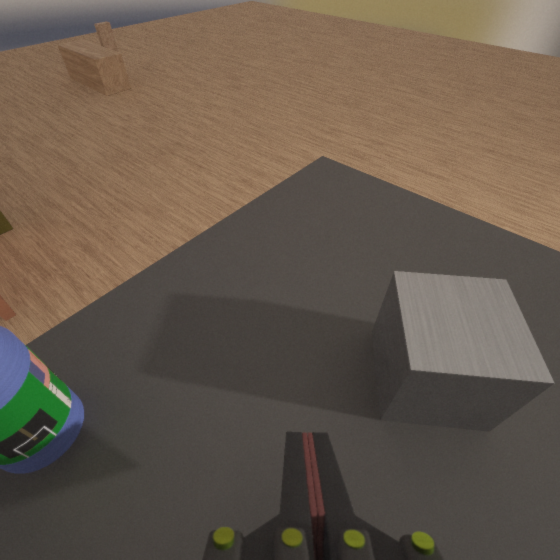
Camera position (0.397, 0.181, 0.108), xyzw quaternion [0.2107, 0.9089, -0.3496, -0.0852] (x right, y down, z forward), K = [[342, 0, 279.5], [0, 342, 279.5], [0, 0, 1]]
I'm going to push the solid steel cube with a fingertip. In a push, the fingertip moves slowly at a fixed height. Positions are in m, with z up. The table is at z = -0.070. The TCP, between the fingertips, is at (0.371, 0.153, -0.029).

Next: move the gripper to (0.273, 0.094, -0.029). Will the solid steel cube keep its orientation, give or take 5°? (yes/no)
no
